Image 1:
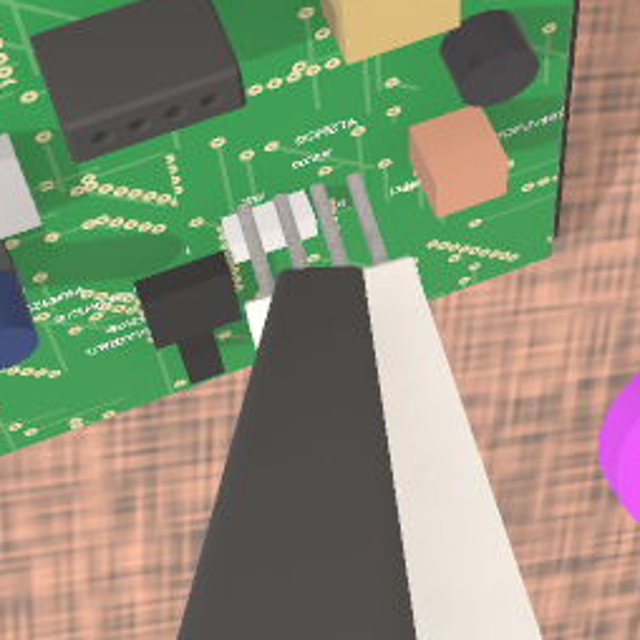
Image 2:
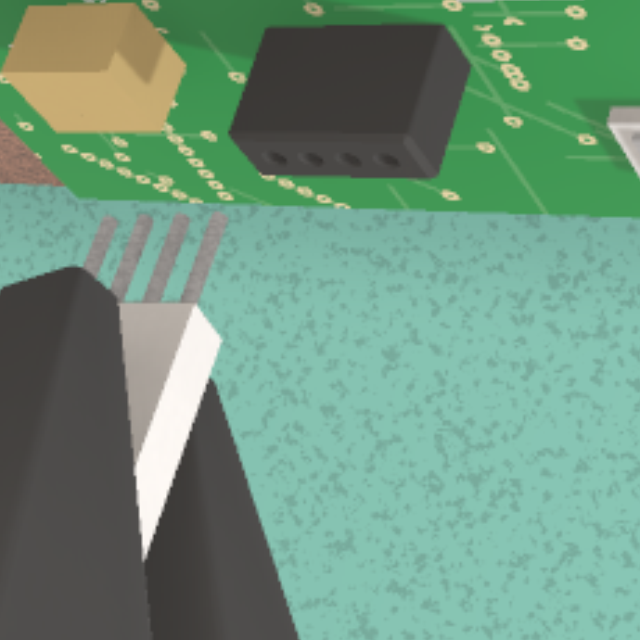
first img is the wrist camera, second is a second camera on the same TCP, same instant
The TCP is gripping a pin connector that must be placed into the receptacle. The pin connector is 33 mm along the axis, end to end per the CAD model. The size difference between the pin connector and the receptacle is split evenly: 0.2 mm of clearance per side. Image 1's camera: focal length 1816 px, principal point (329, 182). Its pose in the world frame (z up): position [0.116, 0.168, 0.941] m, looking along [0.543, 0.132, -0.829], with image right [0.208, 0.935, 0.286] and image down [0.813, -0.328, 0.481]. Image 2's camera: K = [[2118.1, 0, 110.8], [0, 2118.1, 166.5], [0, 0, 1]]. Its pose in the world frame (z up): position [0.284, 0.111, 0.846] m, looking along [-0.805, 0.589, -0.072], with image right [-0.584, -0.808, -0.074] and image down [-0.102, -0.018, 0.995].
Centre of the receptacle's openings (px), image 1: (157, 119)
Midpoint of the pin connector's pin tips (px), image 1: (298, 191)
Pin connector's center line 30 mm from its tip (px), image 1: (436, 626)
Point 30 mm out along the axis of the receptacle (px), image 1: (313, 519)
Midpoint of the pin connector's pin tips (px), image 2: (164, 218)
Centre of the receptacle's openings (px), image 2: (329, 159)
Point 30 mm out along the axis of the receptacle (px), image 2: (172, 635)
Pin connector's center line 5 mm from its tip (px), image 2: (137, 287)
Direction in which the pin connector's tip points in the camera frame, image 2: [0.32, -0.78, 0.54]
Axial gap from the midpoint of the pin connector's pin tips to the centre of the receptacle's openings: 0.66 cm
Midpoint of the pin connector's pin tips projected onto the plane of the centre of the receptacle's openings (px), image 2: (198, 124)
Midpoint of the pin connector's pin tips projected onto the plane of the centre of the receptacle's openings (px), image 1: (265, 115)
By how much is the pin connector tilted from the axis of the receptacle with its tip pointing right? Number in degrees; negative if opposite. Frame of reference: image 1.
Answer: 4.9
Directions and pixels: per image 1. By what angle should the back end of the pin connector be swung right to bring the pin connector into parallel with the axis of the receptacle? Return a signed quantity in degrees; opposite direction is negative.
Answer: 4.9
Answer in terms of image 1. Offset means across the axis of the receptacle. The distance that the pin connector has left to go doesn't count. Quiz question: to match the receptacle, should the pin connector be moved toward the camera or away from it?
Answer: Toward it
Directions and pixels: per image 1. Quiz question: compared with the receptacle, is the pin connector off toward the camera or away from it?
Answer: Away from it
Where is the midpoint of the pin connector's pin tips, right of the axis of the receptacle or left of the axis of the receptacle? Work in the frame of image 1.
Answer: Right
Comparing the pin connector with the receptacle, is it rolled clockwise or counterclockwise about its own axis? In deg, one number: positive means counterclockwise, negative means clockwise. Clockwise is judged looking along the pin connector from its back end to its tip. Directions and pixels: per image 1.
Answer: 0.0
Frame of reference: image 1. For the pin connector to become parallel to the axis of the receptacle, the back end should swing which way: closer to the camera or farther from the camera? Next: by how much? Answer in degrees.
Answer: Closer, 6.2°
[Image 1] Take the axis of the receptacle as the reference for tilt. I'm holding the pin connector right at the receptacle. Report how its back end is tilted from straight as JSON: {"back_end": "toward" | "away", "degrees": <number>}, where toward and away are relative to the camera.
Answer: {"back_end": "away", "degrees": 6.2}
